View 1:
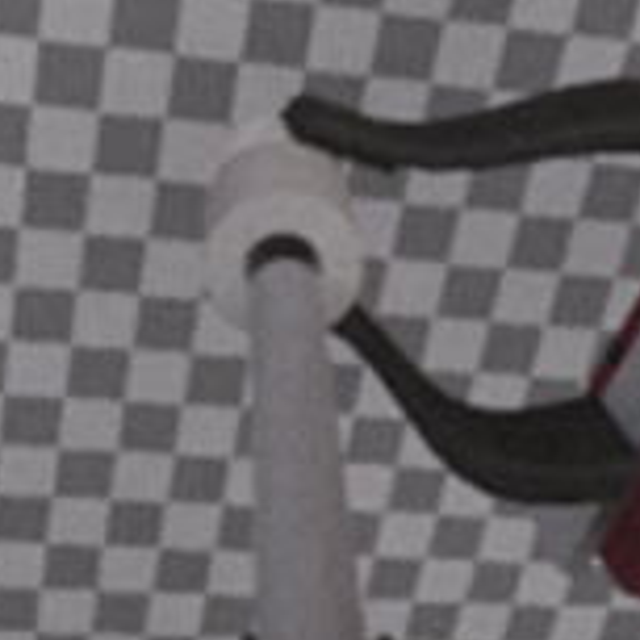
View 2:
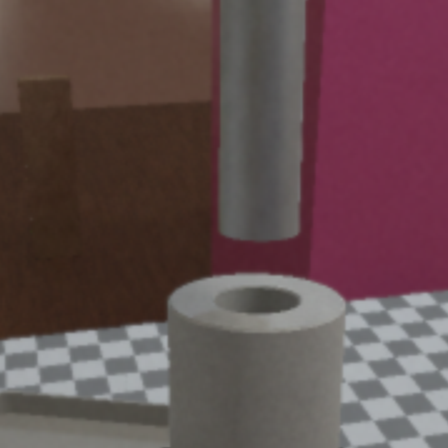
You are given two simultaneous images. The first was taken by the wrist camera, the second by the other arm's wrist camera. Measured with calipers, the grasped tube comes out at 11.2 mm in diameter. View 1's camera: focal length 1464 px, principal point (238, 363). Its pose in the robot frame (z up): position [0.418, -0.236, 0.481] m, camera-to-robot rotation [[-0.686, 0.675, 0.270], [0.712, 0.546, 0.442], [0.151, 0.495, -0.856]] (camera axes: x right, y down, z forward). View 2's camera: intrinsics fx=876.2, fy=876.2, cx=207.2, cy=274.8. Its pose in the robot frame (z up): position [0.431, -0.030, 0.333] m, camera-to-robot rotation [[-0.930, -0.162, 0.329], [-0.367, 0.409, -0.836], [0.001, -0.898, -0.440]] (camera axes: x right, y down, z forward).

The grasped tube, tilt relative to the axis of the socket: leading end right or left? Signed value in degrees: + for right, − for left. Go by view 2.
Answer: 0
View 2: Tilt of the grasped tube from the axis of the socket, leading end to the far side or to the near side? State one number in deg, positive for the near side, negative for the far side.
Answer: 0
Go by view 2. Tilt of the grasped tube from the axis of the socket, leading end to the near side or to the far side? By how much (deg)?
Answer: 0°
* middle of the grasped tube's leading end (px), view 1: (284, 293)
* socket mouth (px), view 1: (282, 269)
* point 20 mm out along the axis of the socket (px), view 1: (286, 322)
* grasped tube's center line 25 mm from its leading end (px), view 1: (290, 367)
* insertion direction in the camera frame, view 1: [0.00, -0.45, 0.89]
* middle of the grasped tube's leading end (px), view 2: (258, 231)
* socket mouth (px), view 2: (256, 298)
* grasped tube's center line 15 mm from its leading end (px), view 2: (260, 123)
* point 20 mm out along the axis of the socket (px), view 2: (258, 160)
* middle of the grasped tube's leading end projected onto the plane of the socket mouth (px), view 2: (257, 298)
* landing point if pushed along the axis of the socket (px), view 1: (283, 268)
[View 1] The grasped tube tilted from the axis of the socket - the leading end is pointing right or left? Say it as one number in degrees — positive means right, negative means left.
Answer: 0
